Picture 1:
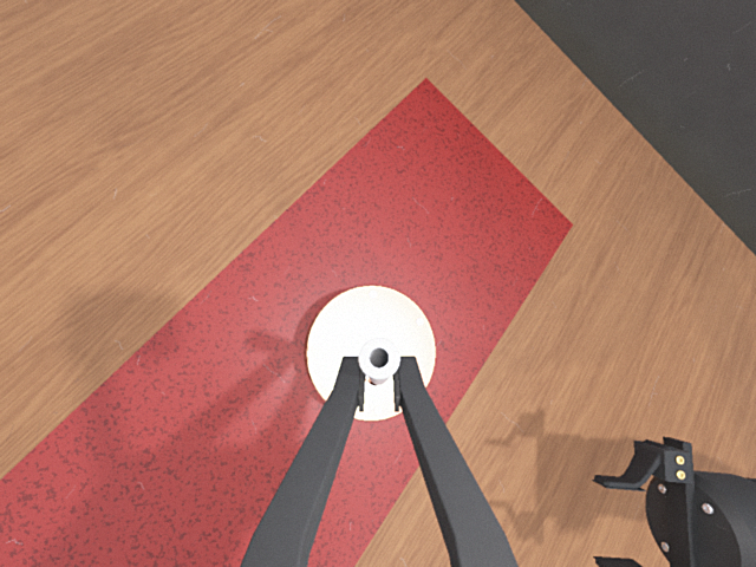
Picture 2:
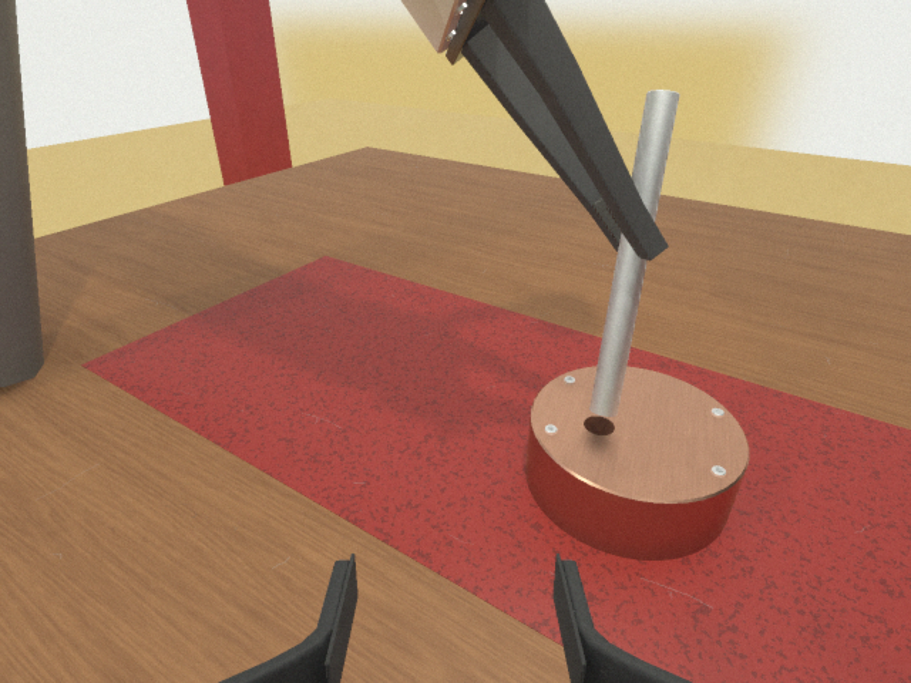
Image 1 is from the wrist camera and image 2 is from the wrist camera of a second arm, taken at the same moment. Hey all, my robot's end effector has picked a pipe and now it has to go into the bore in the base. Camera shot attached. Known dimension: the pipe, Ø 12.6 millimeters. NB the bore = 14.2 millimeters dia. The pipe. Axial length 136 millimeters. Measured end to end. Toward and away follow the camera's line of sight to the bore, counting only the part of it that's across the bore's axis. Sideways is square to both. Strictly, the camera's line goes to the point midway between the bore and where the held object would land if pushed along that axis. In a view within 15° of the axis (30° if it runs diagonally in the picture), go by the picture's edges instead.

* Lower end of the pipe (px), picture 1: (379, 376)
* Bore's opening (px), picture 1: (375, 376)
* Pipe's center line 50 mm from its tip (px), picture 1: (379, 372)
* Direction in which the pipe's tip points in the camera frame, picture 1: [0.00, 0.30, 0.95]
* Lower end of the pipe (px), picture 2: (603, 411)
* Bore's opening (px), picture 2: (599, 425)
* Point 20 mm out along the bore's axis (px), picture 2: (605, 390)
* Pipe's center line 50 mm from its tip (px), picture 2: (623, 304)
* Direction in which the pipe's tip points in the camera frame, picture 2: [-0.11, 0.96, 0.25]
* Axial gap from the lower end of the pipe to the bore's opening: 8.5 mm
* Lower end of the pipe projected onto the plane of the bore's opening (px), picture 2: (600, 425)
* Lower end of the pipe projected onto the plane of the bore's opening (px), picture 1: (376, 375)
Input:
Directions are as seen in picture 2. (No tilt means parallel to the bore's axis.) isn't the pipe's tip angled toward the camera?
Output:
yes
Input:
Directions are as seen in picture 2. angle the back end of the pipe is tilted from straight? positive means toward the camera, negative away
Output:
-18°
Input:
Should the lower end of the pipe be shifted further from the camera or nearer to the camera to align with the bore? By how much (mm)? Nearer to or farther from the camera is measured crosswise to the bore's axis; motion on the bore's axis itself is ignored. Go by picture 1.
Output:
0.0 mm
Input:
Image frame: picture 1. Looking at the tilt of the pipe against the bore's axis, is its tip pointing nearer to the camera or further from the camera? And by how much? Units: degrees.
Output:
Further, 17 degrees
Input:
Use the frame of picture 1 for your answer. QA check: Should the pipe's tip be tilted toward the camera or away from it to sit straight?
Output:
The tip should be tilted 17° toward the camera.
